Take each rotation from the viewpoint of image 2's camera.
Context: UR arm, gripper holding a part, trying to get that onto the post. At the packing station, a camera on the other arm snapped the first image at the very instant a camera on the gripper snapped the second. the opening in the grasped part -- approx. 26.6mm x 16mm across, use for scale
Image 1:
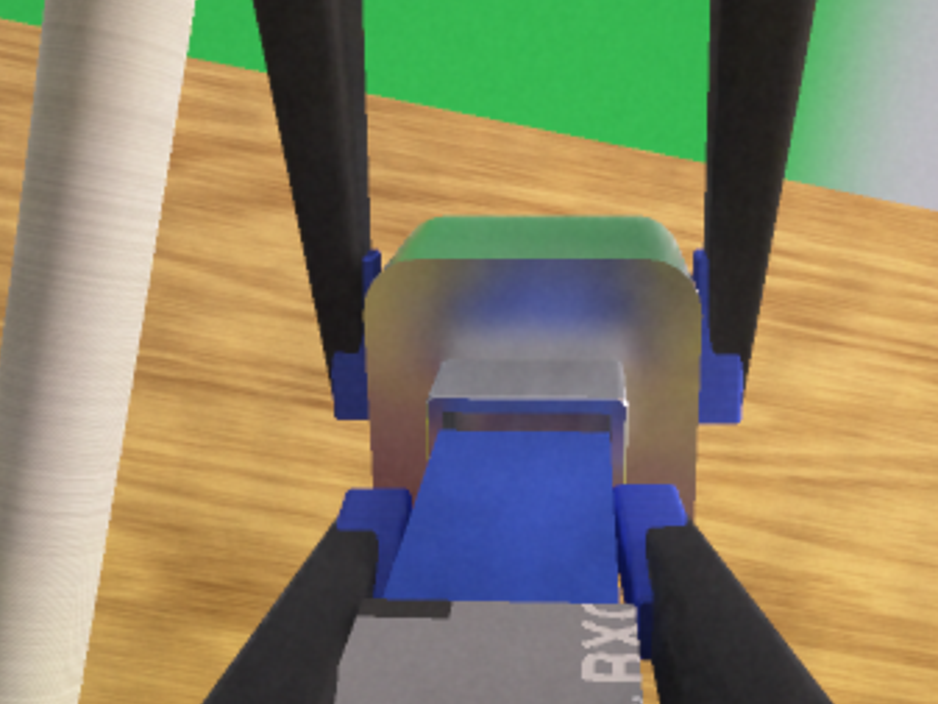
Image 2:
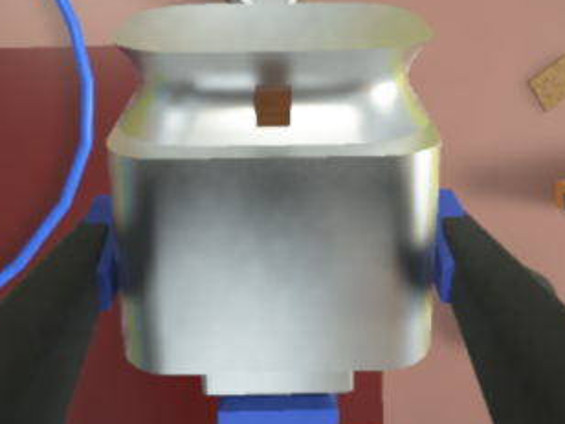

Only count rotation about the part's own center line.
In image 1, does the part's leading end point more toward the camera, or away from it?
toward
